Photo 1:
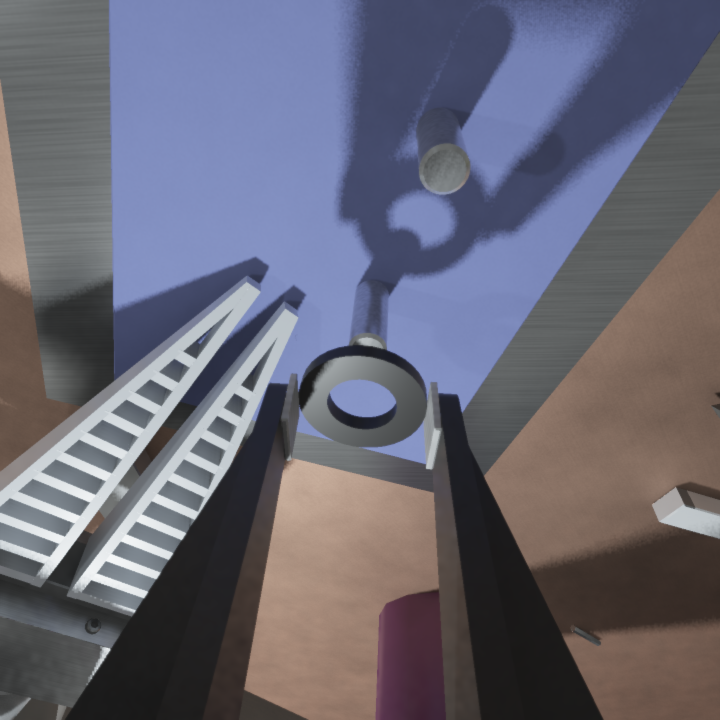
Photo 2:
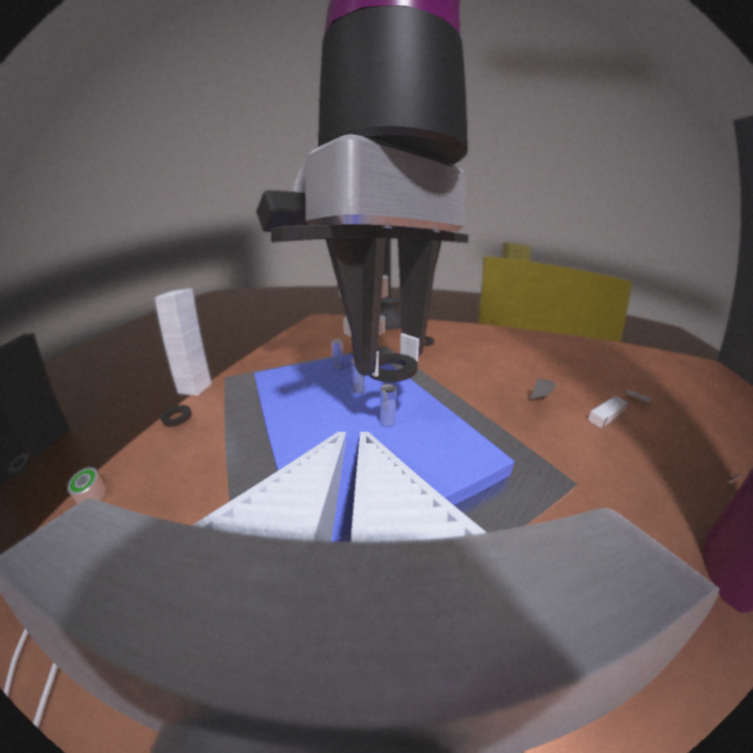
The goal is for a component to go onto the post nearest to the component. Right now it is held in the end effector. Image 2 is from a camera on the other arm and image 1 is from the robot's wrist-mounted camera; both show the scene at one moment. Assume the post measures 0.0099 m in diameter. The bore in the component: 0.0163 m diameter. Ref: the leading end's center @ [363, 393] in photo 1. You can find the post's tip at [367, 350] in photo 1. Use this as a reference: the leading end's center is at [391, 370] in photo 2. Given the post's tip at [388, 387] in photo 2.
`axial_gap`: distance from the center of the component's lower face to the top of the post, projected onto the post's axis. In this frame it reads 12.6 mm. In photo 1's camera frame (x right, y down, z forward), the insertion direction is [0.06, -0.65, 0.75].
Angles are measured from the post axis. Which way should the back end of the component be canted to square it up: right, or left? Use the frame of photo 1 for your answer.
It should be canted right.
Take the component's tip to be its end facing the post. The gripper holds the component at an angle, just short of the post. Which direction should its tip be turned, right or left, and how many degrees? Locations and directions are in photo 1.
Left, 3 degrees
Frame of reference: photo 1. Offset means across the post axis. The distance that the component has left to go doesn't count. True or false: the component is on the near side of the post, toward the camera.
False
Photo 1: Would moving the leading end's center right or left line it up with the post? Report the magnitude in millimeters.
Right, 0.1 mm
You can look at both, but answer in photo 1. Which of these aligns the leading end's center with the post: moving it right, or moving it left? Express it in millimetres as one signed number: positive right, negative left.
0.1
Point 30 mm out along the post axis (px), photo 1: [359, 442]
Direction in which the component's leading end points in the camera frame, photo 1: [0.11, -0.65, 0.76]
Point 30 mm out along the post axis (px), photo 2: [388, 340]
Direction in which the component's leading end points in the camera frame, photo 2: [0.05, 0.89, 0.46]
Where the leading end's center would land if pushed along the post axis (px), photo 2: [391, 389]
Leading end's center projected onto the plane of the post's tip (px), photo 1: [366, 358]
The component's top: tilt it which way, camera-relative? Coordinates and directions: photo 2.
Away from the camera.
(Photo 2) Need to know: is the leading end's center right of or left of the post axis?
Right
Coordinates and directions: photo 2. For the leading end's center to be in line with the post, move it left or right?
Left
